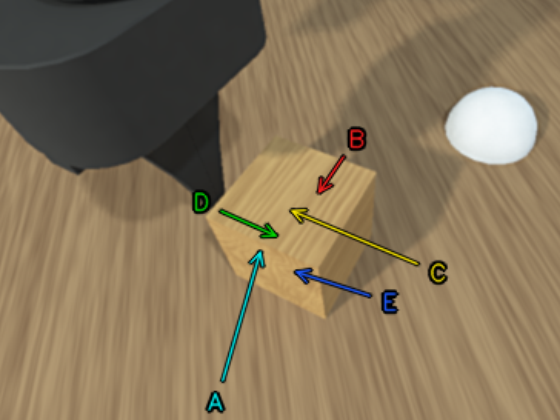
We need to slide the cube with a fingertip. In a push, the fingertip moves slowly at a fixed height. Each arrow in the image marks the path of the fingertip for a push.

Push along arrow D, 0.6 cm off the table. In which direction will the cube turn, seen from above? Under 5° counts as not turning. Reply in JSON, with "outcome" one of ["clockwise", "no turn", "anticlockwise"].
{"outcome": "no turn"}
